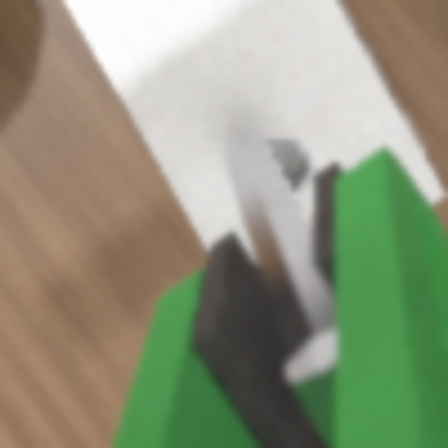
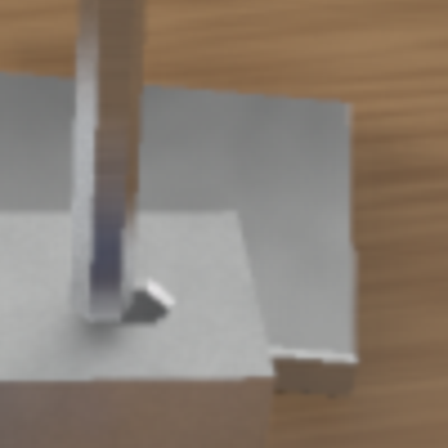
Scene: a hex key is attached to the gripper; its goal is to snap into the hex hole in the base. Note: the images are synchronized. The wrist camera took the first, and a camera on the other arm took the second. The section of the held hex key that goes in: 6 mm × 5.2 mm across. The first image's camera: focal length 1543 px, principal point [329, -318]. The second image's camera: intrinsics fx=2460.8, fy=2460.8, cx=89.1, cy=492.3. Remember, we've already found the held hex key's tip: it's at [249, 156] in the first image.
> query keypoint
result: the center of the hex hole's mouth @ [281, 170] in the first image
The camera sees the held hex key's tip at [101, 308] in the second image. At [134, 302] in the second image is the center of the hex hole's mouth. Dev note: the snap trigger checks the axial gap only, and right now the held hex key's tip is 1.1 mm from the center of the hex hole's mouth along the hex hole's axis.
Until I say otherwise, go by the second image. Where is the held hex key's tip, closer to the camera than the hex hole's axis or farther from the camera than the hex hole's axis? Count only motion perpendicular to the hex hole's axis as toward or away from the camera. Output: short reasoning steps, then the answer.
The second image: leading end at [101, 308], hex hole at [134, 302]
The first image: leading end at [249, 156], hex hole at [281, 170]
Let g be the gap along the axis, d the offset away from the second image's camera, and s the offset to the right in the second image
s ≈ -3.1 mm
In the second image it looks -0.8 mm out along the axis: 0.79 g + 0.61 d + 0.01 s = -0.8
In the first image it looks -3.4 mm across the axis (right is positive): 0.97 d + 0.24 s = -3.4
Solving: g = 1.1 mm, d = -2.7 mm
Answer: closer
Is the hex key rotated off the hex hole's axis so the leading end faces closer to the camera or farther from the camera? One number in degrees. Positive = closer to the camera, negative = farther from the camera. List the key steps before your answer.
Leading end at [101, 308]
20 mm back along its center line: [108, 118]
If it were straight, that would be at [115, 129]
The difference has a component of 11.2 px farther from the camera
At about 6.29 px/mm, that's 11.2 / 6.29 = 1.8 mm
Its back end leans asin(1.8 / 20) = 5° that way, so its leading end points closer to the camera
Answer: 5
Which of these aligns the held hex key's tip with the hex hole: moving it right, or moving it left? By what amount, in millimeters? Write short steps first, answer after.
Leading end at [101, 308], hex hole at [134, 302]
Gap along the axis ≈ 1.1 mm
Pushed straight in, it lands at [100, 317]
Its miss has a component of 32.5 px left
Scale that way ≈ 10.55 px/mm
Offset = 32.5 / 10.55 = 3.1 mm
Answer: 3.1 mm right
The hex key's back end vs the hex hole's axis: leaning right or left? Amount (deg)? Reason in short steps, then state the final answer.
Leading end at [101, 308]
20 mm back along its center line: [108, 118]
If it were straight, that would be at [115, 129]
The difference has a component of 8.0 px left
At about 11.25 px/mm, that's 8.0 / 11.25 = 0.7 mm
Its back end leans asin(0.7 / 20) = 2° that way, so its leading end points right
Answer: 2° left
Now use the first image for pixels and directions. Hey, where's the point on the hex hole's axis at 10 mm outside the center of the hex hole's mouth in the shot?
[284, 196]
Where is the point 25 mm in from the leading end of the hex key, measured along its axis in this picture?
[270, 209]
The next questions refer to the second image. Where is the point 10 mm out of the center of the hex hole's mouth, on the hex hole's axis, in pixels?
[141, 216]
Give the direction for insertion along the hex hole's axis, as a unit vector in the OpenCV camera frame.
[-0.06, 0.74, 0.67]
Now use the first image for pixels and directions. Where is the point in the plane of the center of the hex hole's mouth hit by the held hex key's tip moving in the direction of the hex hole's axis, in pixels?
[248, 153]
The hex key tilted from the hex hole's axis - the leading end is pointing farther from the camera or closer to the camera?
farther
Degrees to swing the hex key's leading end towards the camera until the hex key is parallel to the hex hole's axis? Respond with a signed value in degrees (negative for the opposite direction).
3
